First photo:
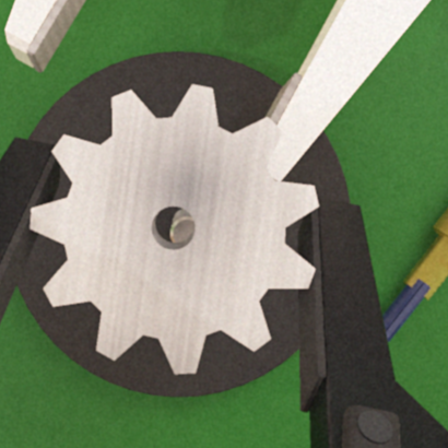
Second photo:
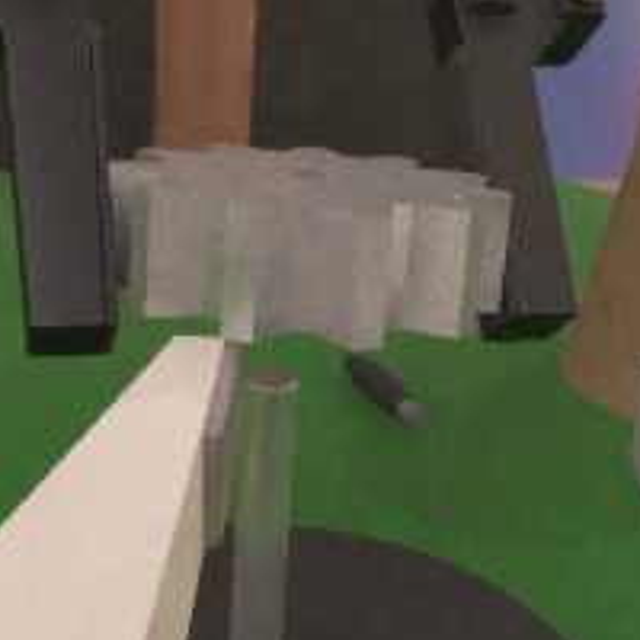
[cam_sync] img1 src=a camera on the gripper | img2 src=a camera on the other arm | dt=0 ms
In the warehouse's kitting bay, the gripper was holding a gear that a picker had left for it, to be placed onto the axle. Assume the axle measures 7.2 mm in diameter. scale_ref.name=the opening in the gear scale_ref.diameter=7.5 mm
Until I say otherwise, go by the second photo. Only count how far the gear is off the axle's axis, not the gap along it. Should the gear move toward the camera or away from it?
away

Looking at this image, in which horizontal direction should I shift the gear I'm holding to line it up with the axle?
To the left.

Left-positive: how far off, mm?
-3.6 mm
